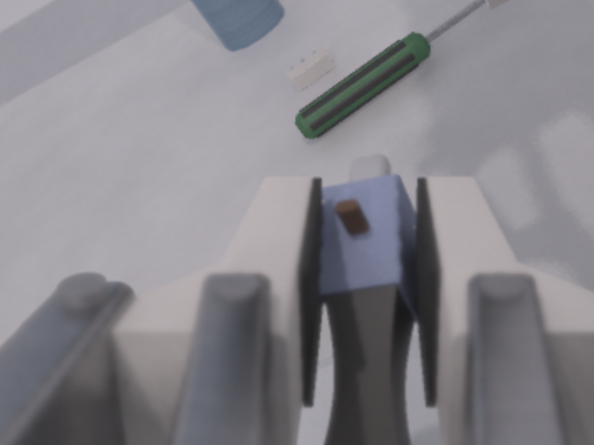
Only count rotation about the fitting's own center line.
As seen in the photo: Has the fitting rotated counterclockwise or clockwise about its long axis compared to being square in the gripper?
Counterclockwise
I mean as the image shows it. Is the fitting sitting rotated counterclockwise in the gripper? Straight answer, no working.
Yes
